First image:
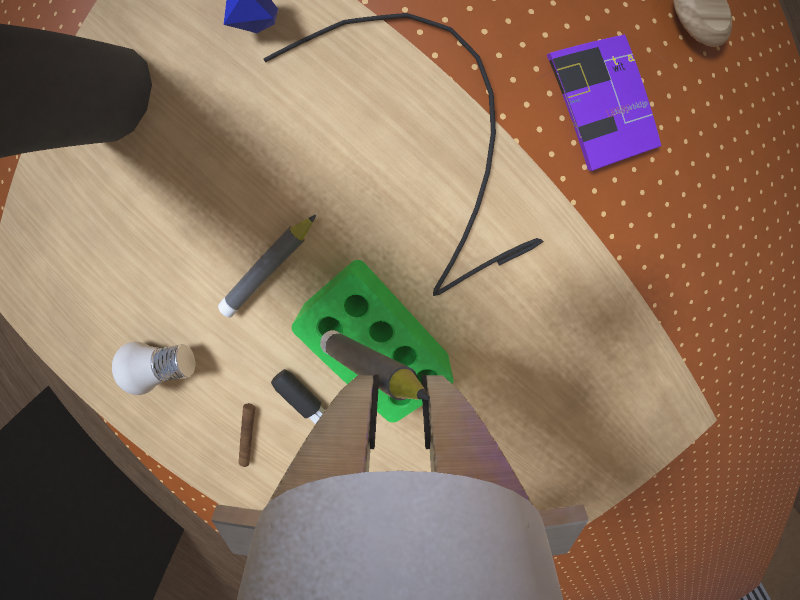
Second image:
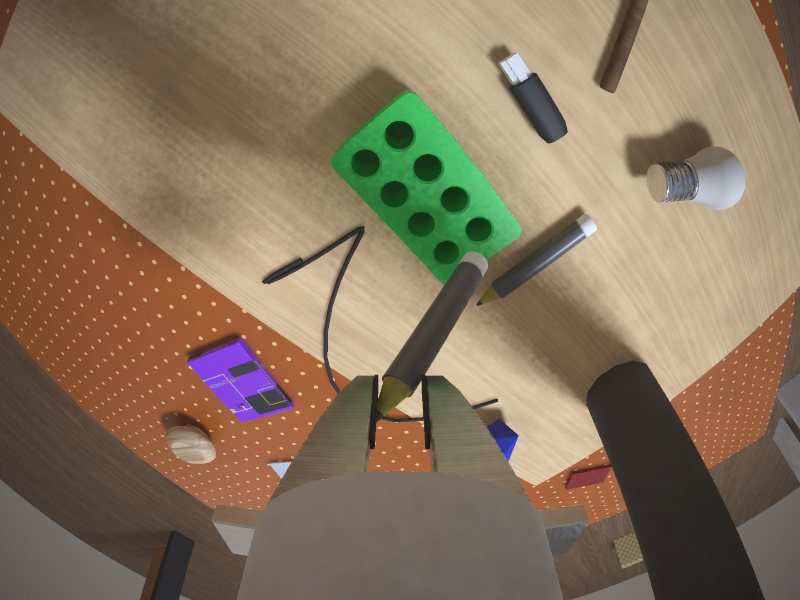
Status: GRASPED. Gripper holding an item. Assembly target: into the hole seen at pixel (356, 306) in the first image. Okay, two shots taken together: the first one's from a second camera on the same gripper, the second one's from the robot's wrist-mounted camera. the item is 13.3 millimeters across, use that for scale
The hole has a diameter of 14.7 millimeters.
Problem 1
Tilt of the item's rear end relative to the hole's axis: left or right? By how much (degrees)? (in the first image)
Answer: Right, 23 degrees
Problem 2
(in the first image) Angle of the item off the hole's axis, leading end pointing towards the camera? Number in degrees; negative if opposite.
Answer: -24
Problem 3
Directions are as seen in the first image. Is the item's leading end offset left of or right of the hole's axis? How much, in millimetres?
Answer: Left, 7.7 mm
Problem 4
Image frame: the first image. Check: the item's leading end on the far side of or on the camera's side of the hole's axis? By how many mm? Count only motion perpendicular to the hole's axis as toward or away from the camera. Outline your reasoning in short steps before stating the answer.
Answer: The first image: leading end at [331, 342], hole at [356, 306]
The second image: leading end at [476, 261], hole at [446, 253]
Let g be the gap along the axis, d the offset away from the first image's camera, and s the offset to the right in the first image
s ≈ -7.7 mm
In the first image it looks 22.2 mm out along the axis: 0.4 g + 0.92 d + 0.04 s = 22.2
In the second image it looks 6.8 mm out along the axis: 0.46 g - 0.74 d - 0.49 s = 6.8
Solving: g = 27.0 mm, d = 12.7 mm
So: Far side, 12.7 mm
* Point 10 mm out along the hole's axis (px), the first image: [354, 313]
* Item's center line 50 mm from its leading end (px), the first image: [369, 364]
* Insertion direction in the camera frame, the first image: [0.00, -0.37, 0.93]
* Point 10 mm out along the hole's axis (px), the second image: [448, 262]
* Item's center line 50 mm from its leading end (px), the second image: [432, 332]
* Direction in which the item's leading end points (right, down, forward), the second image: [0.49, -0.65, 0.59]
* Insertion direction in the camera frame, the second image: [0.00, -0.54, 0.84]
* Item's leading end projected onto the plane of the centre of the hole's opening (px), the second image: [467, 238]
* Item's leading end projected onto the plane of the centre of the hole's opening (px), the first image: [338, 321]
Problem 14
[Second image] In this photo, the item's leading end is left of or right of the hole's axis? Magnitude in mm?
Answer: Right, 13.8 mm
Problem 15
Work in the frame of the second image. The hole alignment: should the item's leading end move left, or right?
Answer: Left
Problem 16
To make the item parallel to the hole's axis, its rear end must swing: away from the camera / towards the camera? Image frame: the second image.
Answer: Towards
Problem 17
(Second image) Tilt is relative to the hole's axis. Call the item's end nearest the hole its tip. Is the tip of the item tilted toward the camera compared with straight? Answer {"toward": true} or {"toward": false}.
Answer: {"toward": true}
